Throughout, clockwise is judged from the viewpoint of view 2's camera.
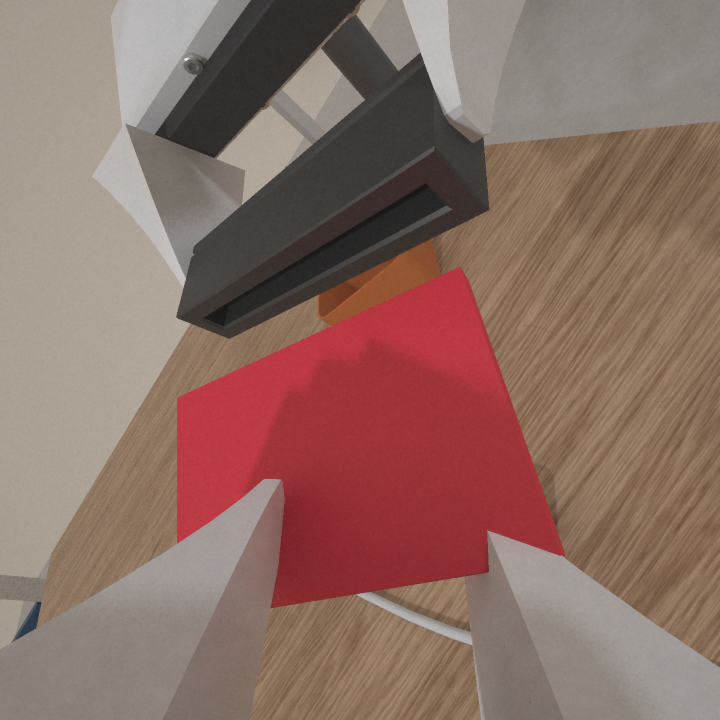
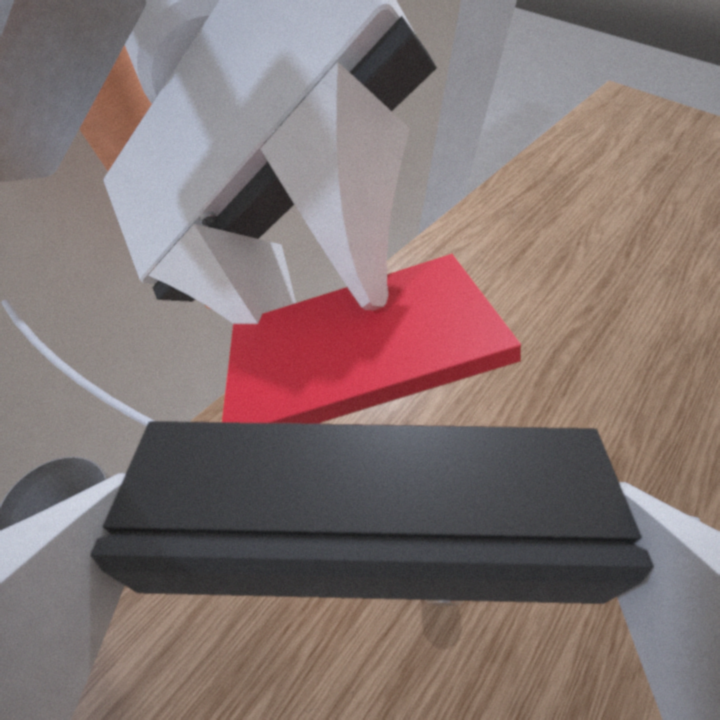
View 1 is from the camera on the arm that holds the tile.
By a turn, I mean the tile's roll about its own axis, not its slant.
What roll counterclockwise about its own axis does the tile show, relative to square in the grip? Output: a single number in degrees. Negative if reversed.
-28
